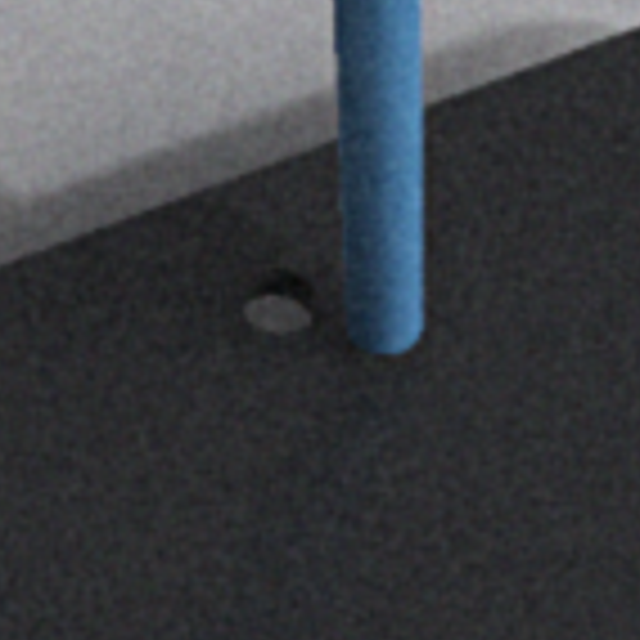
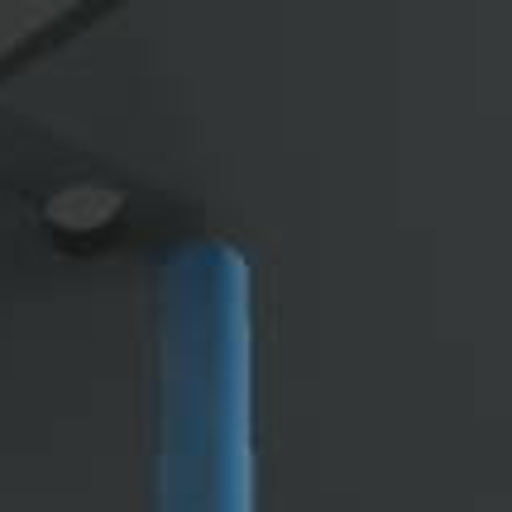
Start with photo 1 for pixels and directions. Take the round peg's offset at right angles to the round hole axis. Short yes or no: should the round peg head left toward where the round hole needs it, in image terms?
Yes

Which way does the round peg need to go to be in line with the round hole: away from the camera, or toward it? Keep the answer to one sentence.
It needs to go away from the camera.

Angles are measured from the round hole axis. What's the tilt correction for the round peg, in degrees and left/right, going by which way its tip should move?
8° left

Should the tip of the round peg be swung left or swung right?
It should be swung left.
